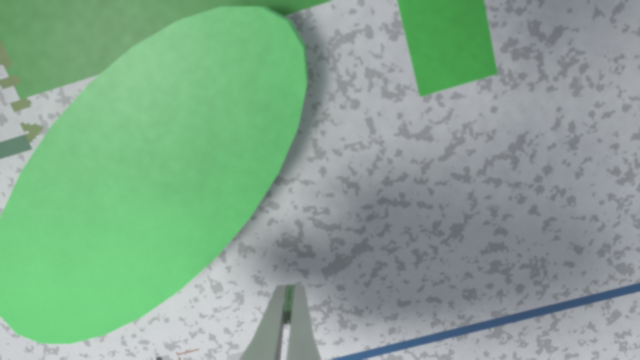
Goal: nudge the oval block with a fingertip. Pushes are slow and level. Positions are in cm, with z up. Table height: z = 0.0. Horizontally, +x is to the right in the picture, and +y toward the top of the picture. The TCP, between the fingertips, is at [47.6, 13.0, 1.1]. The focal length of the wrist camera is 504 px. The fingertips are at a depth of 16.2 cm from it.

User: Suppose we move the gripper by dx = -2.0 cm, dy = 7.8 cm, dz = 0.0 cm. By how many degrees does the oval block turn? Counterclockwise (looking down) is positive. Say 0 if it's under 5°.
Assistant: 28

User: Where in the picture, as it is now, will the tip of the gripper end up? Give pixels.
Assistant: [211, 37]

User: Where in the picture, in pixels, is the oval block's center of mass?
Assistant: [146, 185]

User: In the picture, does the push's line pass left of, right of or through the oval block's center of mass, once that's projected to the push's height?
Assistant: Right of it
